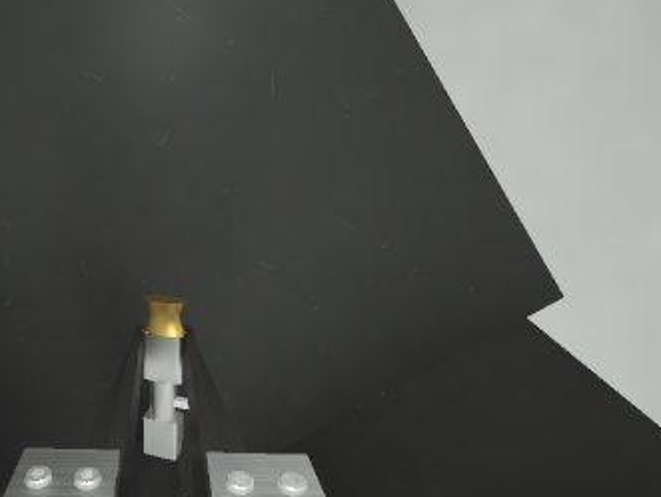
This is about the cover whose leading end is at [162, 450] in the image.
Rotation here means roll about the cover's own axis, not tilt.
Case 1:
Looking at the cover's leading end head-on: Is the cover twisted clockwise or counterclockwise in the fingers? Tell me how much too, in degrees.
Counterclockwise, 18.4 degrees

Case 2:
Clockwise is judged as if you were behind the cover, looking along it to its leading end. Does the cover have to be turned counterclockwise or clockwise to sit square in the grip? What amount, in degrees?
Counterclockwise, 18.4 degrees

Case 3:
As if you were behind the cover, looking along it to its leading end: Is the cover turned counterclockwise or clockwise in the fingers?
Clockwise

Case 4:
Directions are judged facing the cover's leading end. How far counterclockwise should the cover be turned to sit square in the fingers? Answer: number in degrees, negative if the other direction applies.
-18.4
